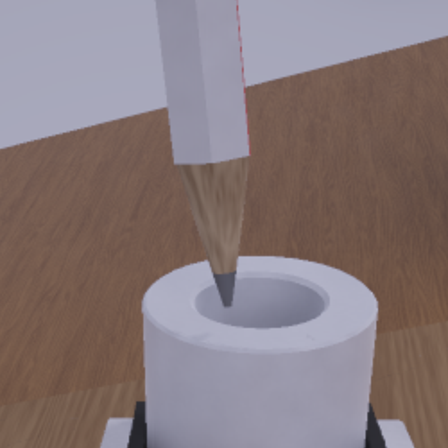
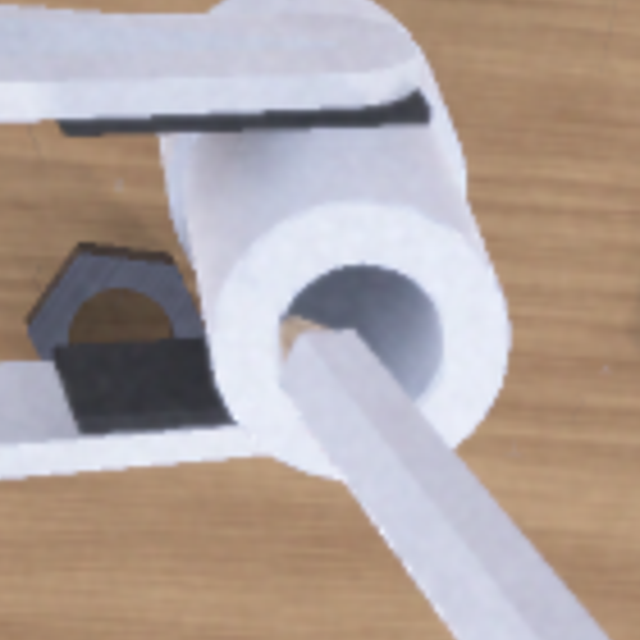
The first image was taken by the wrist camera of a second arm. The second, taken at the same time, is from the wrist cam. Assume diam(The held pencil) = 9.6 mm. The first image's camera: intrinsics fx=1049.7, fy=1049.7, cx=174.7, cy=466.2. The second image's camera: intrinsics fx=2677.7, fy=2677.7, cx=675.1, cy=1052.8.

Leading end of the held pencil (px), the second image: (283, 318)

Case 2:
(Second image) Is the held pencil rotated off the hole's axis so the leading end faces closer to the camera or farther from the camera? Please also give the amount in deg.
4° farther
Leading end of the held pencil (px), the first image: (227, 306)

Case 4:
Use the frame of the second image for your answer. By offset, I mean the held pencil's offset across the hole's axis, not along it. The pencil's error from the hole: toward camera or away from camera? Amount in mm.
Toward camera, 5.8 mm.

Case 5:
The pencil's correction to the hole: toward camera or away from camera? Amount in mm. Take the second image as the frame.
Away from camera, 5.8 mm.
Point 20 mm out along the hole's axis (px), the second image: (388, 439)
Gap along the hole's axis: 2.5 mm

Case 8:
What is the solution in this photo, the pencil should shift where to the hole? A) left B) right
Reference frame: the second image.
B

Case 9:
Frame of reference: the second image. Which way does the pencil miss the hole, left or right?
left
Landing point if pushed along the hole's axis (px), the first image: (227, 325)
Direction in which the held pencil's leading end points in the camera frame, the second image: [-0.35, -0.52, 0.78]
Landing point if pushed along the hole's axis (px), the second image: (280, 307)
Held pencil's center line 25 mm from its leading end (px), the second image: (350, 405)
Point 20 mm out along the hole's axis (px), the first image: (264, 136)
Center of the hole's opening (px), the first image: (259, 298)
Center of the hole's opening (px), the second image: (362, 346)

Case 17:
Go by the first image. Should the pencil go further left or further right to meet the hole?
right

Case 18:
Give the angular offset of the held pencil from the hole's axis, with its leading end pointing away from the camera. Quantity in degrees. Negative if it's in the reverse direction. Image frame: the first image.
-8

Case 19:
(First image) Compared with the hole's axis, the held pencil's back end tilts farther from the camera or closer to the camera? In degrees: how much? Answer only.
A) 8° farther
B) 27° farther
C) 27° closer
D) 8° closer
A
